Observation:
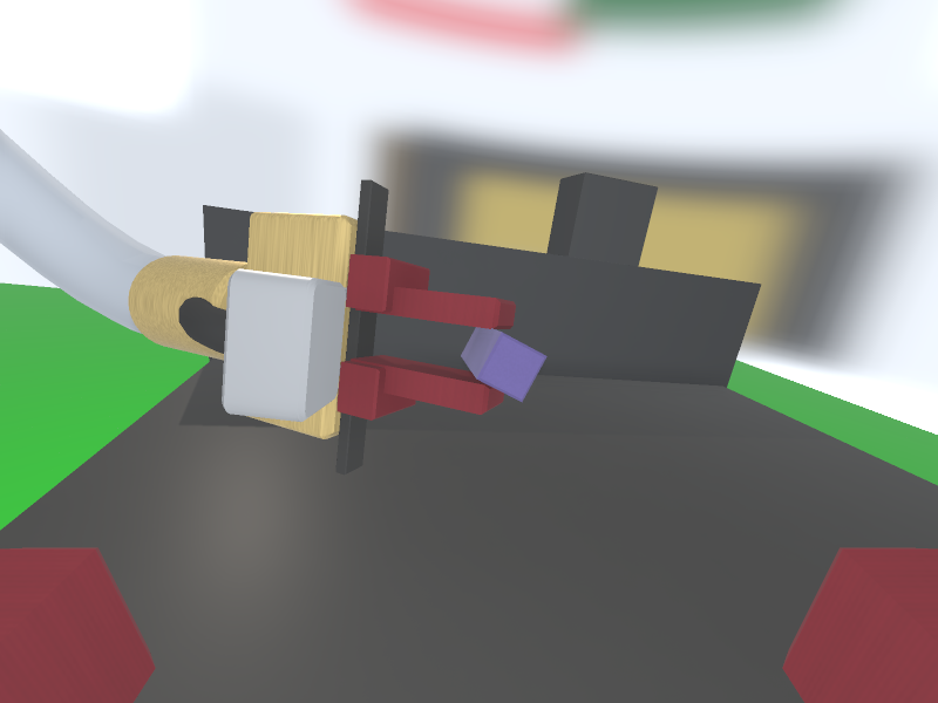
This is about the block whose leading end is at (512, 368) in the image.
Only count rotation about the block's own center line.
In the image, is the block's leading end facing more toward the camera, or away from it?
Toward

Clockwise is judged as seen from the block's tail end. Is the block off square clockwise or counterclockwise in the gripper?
Counterclockwise

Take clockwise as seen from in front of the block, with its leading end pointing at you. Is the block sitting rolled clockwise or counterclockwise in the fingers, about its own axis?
Clockwise

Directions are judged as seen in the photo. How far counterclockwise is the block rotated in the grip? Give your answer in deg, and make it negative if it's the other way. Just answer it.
-21

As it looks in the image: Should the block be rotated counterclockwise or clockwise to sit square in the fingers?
Counterclockwise
